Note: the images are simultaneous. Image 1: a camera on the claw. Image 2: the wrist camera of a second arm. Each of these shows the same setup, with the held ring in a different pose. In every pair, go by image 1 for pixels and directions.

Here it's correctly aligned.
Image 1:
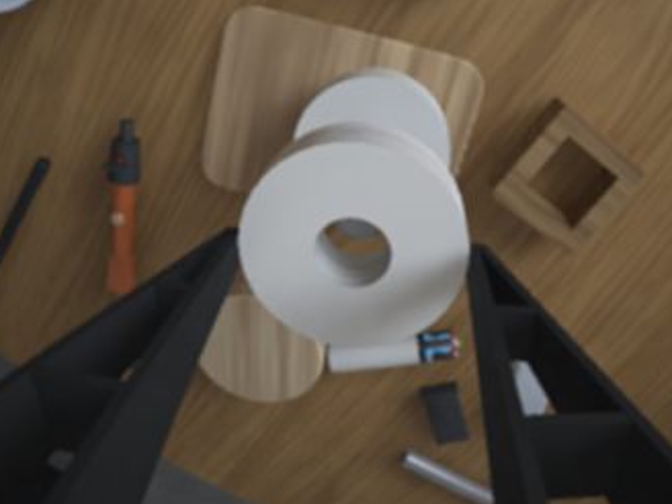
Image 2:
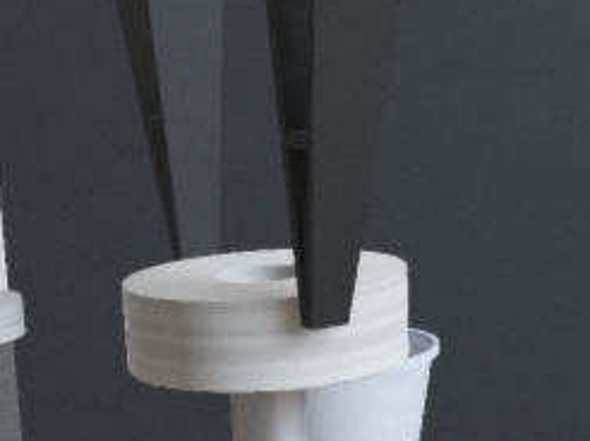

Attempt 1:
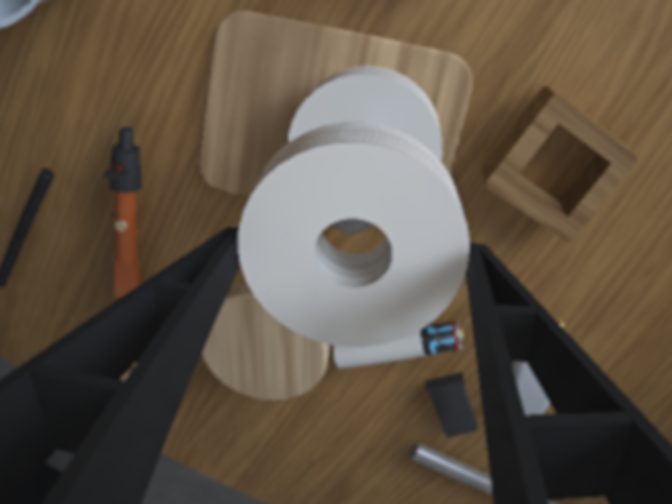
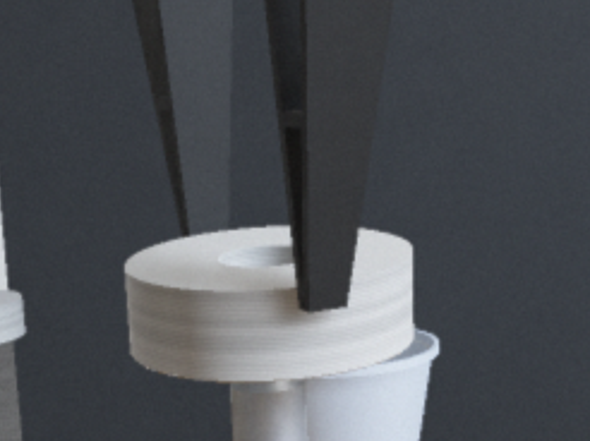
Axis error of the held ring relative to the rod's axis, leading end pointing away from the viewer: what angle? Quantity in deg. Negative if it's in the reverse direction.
-0.3
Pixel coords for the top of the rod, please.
[350, 211]

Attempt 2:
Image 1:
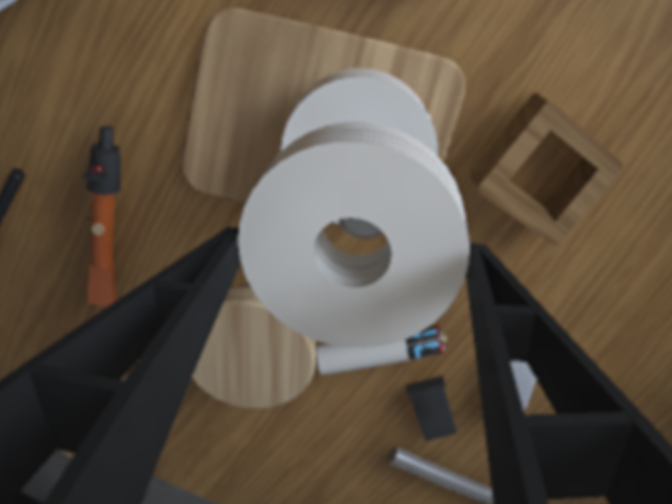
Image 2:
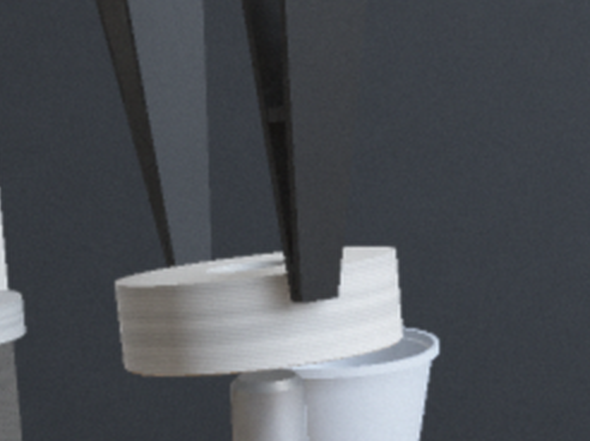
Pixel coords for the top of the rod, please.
[365, 216]
